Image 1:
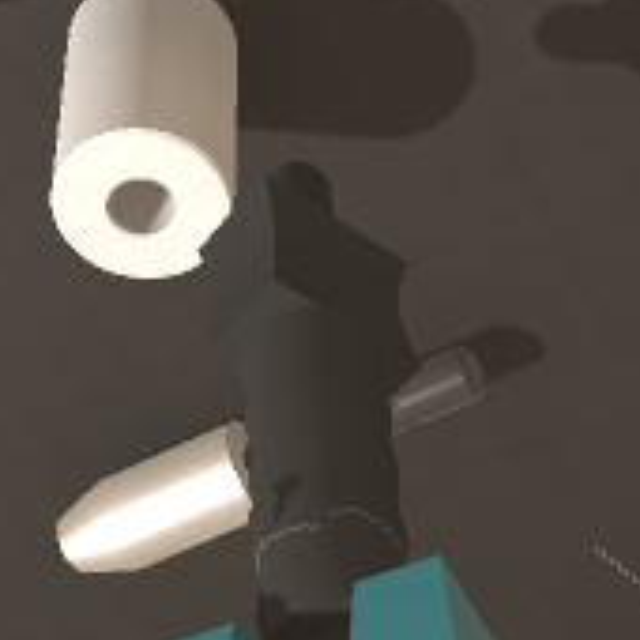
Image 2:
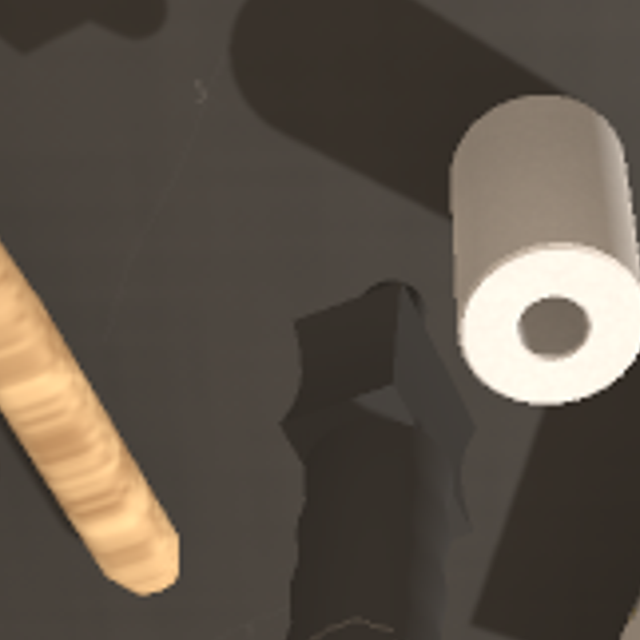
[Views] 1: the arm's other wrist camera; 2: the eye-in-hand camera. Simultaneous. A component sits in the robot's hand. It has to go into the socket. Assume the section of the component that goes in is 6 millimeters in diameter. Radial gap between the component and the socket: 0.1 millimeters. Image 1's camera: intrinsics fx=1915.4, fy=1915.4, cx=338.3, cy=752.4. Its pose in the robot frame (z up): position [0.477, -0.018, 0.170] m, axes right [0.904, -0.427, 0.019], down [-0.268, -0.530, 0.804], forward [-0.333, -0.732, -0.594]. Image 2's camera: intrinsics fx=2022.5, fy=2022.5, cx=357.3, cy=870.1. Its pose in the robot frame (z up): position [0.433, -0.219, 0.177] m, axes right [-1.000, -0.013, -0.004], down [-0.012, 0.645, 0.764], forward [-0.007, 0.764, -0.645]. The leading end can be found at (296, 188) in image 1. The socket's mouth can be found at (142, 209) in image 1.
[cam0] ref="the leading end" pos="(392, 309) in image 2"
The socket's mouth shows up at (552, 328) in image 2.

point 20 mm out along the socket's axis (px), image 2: (566, 472)

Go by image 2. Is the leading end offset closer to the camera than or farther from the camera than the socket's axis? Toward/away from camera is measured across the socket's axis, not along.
closer
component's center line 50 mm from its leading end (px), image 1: (335, 600)
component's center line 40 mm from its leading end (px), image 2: (366, 622)

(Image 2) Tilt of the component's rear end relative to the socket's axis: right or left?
left

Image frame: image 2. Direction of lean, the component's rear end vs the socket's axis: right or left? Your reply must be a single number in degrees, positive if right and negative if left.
-3
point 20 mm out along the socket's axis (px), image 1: (133, 357)
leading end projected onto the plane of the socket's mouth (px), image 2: (392, 297)
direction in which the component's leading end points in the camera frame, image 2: [0.06, -0.76, 0.65]
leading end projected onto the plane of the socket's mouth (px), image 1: (296, 176)

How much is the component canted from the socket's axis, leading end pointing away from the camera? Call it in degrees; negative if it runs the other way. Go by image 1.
1
